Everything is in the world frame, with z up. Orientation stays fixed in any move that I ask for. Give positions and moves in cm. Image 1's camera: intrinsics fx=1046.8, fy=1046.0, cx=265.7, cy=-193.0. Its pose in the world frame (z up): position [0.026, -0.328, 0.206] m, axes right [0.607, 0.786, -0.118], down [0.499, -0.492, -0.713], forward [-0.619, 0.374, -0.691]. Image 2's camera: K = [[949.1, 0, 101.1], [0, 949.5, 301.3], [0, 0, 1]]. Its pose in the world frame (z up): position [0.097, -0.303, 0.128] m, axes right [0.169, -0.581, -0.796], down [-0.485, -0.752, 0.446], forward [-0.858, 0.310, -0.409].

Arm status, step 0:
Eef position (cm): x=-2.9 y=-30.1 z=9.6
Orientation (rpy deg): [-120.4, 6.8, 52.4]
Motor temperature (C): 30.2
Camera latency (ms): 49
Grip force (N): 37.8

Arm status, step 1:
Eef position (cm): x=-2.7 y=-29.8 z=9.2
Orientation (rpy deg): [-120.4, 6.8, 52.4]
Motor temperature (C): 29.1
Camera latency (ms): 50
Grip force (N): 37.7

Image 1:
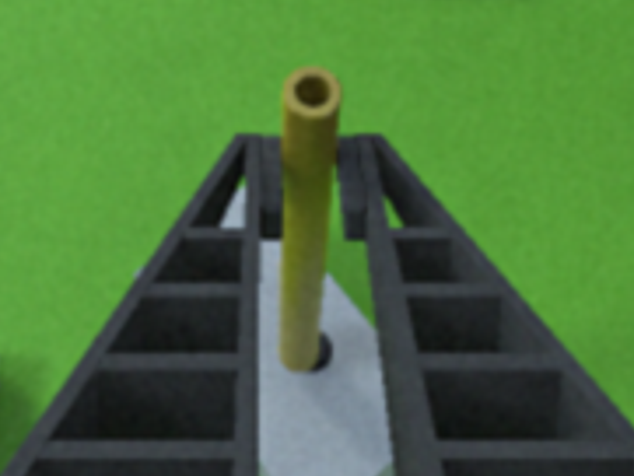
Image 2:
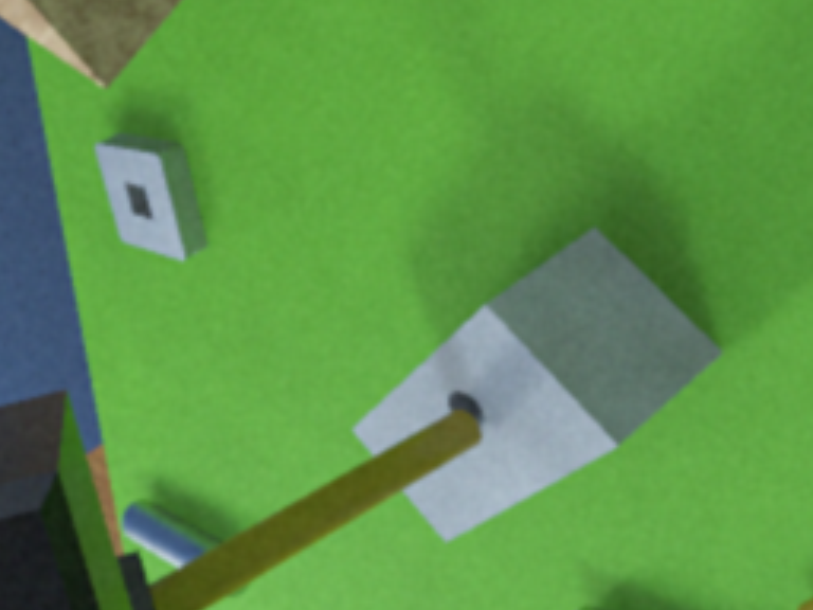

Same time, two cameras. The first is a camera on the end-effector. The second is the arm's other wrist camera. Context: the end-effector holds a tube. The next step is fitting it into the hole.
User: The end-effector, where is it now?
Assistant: x=-2.7 y=-29.8 z=9.2

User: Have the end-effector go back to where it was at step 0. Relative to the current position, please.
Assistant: x=-0.2 y=-0.3 z=0.4

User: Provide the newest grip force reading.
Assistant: 37.7 N

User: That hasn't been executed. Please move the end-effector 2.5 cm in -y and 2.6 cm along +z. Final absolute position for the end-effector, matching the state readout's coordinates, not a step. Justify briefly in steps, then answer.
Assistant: Now at x=-2.7 y=-29.8 z=9.2
Move by x=0.0 y=-2.5 z=2.6
x: -2.7 + 0.0 = -2.7
y: -29.8 - 2.5 = -32.3
z: 9.2 + 2.6 = 11.8
Answer: x=-2.7 y=-32.3 z=11.8
